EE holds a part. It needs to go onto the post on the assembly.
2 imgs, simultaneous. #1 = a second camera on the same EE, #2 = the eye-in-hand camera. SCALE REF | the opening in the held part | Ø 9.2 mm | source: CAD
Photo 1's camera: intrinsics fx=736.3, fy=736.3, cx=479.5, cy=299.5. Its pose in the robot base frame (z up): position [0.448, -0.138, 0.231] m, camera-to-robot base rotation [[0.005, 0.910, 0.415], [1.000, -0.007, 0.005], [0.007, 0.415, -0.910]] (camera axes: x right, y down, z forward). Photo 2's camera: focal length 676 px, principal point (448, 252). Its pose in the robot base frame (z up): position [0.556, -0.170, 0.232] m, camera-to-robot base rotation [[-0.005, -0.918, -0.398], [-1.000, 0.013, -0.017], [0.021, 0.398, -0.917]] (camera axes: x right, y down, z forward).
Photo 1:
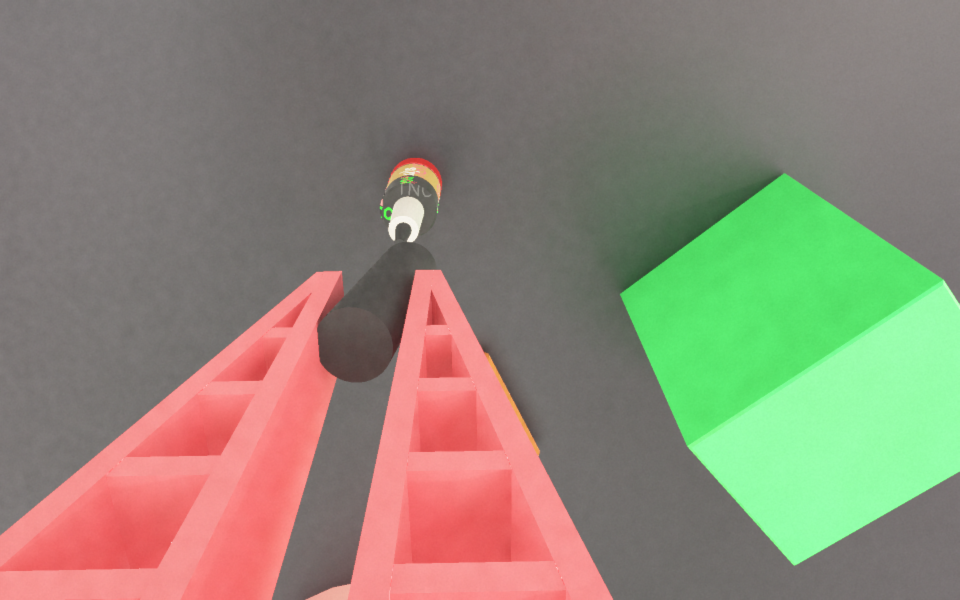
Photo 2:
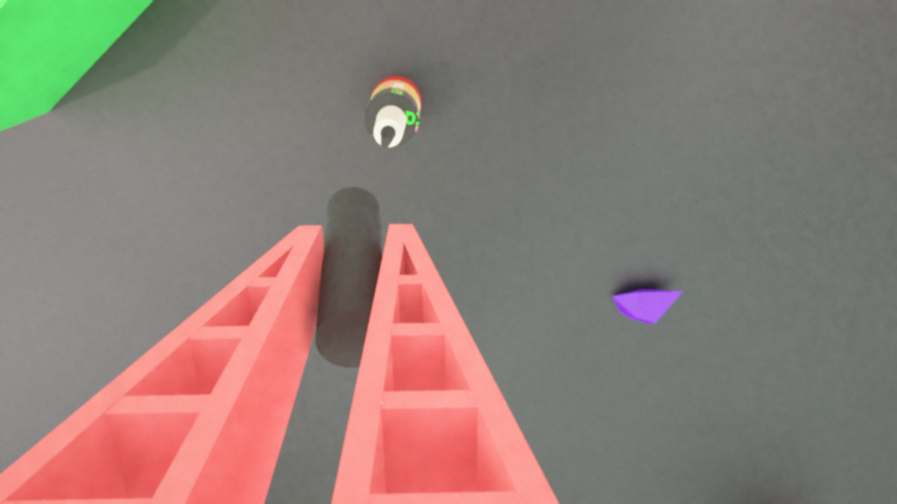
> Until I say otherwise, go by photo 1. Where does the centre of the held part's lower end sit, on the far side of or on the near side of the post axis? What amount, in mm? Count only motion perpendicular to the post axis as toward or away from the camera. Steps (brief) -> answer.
Photo 1: leading end at (408, 269), post at (399, 244)
Photo 2: leading end at (353, 210), post at (385, 142)
Let g be the gap along the axis, d the offset away from photo 1's camera, and s the offset to the right in photo 1
s ≈ 3.3 mm
In photo 1 it looks 4.5 mm out along the axis: 0.36 g + 0.93 d - 0.02 s = 4.5
In photo 2 it looks 16.2 mm out along the axis: 0.25 g - 0.97 d + 0.02 s = 16.2
Solving: g = 33.4 mm, d = -8.0 mm
So: Near side, 8.0 mm
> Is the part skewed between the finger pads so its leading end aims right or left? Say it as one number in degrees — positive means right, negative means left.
+6
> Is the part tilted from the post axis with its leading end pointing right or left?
Right
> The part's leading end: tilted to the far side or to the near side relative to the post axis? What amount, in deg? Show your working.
If it were straight, the part would be seen about 23° from end-on
It's seen about 17° from end-on
Its back end leans 23 - 17 = 6° to the near side, so its leading end points to the far side
So: Far side, 6°
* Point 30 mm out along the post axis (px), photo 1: (386, 292)
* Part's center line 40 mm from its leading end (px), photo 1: (362, 332)
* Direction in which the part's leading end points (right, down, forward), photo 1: [0.08, -0.28, 0.96]
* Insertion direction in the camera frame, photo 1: [-0.01, -0.41, 0.91]
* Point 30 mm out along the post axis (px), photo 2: (376, 176)
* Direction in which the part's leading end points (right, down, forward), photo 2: [-0.11, -0.52, 0.85]
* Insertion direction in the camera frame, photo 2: [-0.02, -0.40, 0.92]
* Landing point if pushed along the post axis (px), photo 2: (367, 167)
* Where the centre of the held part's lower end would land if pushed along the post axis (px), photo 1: (419, 218)
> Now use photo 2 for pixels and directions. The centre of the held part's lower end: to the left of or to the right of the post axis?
Left
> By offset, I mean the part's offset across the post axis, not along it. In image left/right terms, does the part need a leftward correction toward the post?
No
